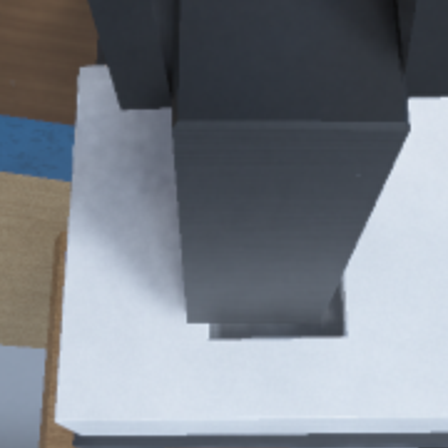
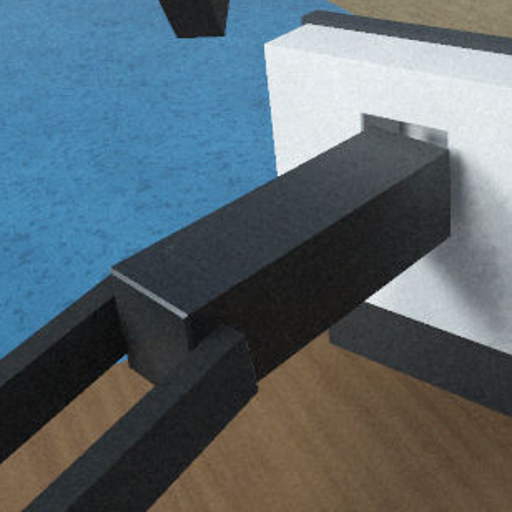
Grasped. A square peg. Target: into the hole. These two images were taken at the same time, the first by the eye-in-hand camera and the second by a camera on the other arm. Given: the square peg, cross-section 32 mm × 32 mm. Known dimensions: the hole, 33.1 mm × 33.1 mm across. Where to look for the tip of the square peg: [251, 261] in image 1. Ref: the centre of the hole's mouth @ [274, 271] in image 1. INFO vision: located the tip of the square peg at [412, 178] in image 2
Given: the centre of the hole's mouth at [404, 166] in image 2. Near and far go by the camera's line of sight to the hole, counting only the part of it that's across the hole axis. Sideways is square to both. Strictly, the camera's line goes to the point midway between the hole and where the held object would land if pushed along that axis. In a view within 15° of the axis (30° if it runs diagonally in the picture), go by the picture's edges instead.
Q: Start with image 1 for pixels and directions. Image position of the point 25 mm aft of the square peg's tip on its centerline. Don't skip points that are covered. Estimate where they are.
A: [257, 226]
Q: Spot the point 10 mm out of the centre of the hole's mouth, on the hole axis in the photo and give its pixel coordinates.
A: [271, 258]
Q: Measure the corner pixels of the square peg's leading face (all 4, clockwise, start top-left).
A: [191, 204], [310, 205], [315, 321], [190, 320]
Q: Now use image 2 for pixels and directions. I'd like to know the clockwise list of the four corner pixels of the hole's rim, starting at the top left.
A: [361, 114], [446, 132], [447, 220], [366, 197]
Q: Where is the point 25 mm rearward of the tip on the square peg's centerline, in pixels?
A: [364, 209]
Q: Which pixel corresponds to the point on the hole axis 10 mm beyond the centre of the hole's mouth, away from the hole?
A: [389, 179]
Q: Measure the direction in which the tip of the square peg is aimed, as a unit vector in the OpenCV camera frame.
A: [0.66, -0.32, 0.68]
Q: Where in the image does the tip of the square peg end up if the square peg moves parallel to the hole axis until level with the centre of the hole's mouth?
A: [417, 174]
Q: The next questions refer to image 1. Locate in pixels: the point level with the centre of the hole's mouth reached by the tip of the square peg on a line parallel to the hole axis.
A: [253, 265]
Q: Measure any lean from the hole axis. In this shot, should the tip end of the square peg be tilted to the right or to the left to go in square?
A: It should be tilted to the right.
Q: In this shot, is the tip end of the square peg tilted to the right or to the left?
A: It's tilted to the left.
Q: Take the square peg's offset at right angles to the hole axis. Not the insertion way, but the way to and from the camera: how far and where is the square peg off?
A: 2.7 mm too far from the camera
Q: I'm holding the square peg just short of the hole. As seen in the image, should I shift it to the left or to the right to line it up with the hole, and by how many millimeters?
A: To the right, 4.8 mm
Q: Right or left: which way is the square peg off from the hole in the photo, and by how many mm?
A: Left, 4.8 mm
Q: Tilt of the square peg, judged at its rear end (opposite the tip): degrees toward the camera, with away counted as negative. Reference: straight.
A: 1.5°
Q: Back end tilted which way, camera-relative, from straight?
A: Toward the camera.
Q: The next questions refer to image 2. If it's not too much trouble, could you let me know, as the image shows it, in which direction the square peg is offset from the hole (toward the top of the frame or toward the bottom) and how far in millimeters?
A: Toward the bottom of the frame, 4.9 mm
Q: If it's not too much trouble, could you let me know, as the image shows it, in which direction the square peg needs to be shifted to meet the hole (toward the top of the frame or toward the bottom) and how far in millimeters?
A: Toward the top of the frame, 4.9 mm
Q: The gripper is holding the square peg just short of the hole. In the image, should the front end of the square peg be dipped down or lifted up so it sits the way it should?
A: up
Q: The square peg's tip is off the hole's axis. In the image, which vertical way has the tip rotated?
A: Down
